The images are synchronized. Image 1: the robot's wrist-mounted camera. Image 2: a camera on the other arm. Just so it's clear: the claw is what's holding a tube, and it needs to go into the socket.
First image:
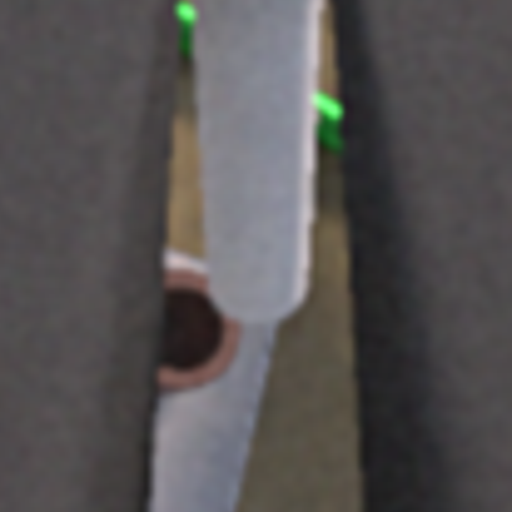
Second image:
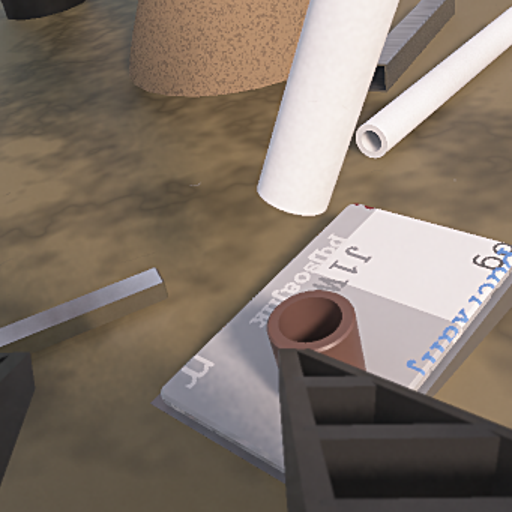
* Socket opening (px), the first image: x=182, y=328
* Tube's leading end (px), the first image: x=257, y=280
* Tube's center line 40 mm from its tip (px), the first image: x=256, y=56
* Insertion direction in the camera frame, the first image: [-0.29, 0.36, 0.89]
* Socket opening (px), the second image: x=310, y=319
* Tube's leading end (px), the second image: x=292, y=196
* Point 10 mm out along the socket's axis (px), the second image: x=299, y=275
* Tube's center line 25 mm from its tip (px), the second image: x=346, y=25
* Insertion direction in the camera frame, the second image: [0.25, 0.72, 0.65]
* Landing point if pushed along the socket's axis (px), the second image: x=321, y=322
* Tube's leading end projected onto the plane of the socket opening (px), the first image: x=184, y=310
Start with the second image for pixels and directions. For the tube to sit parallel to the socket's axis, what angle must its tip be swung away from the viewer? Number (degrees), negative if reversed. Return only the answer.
5
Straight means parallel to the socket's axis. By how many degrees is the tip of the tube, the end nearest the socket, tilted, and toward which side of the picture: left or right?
28° to the left
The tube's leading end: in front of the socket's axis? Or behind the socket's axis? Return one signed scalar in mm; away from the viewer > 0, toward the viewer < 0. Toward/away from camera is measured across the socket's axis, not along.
-1.4
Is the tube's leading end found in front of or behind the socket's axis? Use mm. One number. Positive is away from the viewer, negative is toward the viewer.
-1.4
